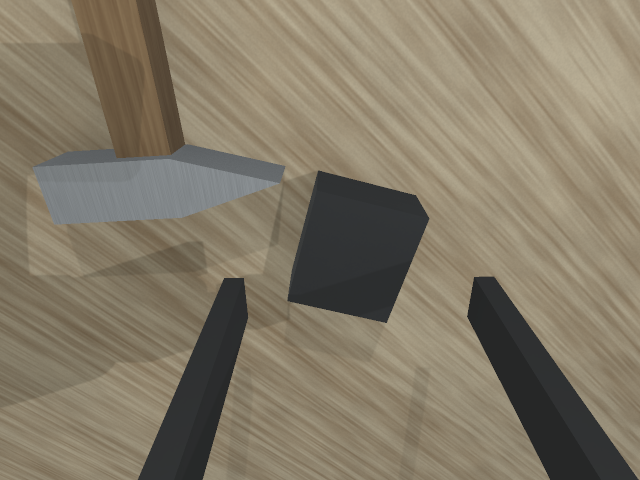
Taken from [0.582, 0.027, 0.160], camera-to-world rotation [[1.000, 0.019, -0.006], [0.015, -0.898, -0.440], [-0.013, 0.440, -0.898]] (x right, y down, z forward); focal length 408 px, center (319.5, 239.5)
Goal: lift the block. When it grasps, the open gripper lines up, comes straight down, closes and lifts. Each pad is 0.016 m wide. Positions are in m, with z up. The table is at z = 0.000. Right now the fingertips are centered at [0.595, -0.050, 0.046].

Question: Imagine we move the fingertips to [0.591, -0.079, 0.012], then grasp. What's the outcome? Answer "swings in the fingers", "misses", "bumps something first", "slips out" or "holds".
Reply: slips out
